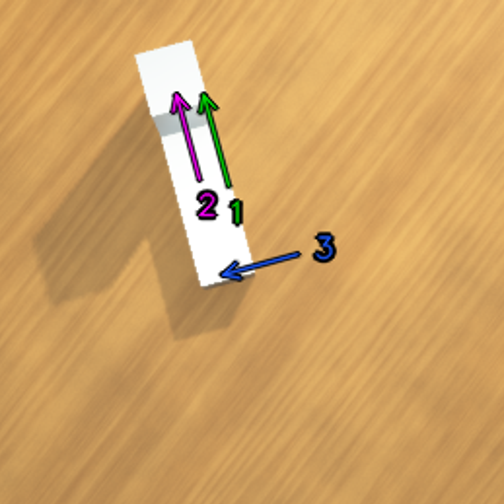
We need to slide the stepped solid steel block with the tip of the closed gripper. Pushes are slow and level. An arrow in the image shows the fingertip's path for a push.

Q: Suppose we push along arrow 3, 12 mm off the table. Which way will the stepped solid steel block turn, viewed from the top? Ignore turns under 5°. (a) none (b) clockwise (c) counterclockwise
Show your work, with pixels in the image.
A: The push goes from (298, 254) to (223, 274).
In the image, it goes mostly left.
The center of mass is at (191, 145).
The push's line passes below the center of mass.
Pushing left, below the center of mass, turns it clockwise.
Answer: b
